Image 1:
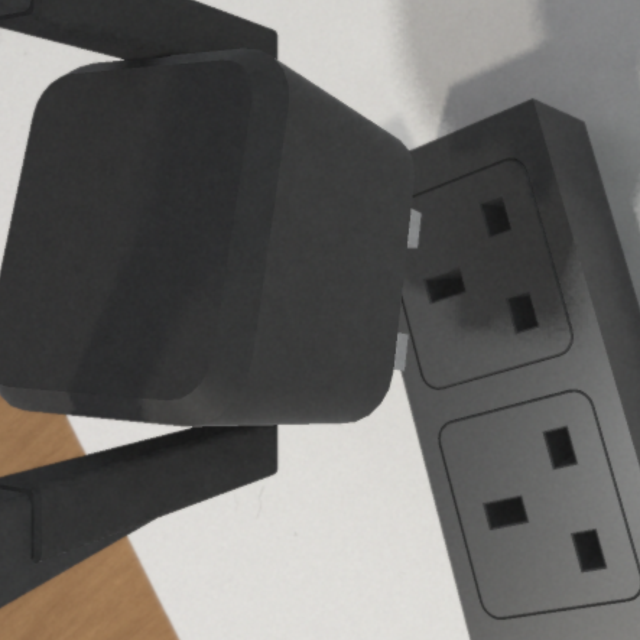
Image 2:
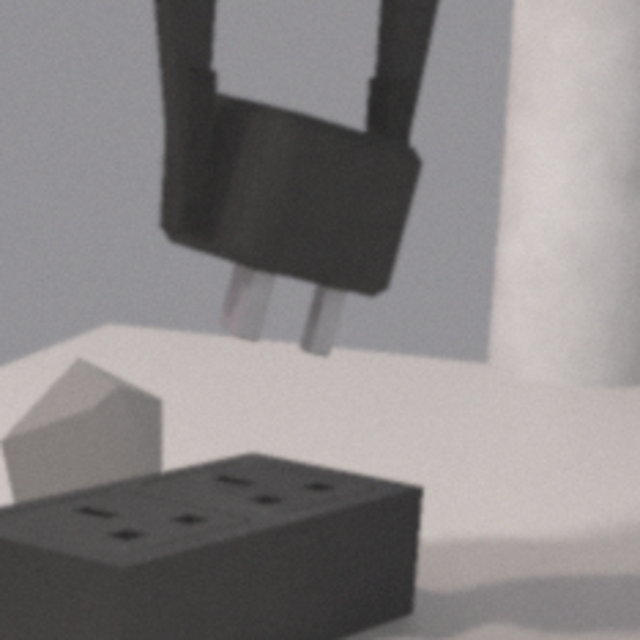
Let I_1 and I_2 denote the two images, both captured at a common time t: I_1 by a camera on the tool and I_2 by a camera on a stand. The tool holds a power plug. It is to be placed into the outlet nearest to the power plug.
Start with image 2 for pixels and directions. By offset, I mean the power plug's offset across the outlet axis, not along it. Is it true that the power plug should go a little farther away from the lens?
No

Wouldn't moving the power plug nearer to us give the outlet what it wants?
Yes

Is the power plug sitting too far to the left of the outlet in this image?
Yes

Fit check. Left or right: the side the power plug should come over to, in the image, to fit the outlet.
Right

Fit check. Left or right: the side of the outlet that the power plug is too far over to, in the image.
Left

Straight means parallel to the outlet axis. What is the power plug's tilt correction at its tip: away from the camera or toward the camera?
The tip needs 4° away from the camera.

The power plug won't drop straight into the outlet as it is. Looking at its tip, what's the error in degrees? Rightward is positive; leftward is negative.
-11°
